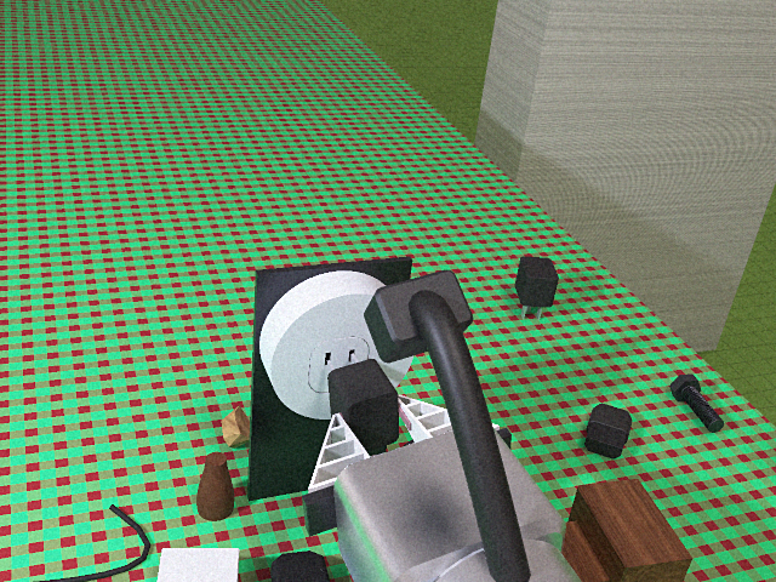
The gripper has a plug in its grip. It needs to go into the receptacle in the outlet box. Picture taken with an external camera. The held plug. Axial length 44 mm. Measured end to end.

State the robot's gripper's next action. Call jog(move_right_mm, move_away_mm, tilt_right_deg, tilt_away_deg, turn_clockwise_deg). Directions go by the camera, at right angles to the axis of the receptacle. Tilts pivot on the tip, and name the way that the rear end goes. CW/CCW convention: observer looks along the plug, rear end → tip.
jog(0.0, -0.1, -2, -2, 9)
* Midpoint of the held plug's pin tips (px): (341,369)
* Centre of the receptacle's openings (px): (338,365)
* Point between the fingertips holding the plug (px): (366,408)
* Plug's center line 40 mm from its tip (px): (370,418)
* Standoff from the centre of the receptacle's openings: 3.3 mm
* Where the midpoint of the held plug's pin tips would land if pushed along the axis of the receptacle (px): (339,365)
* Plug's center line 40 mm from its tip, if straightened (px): (367,418)
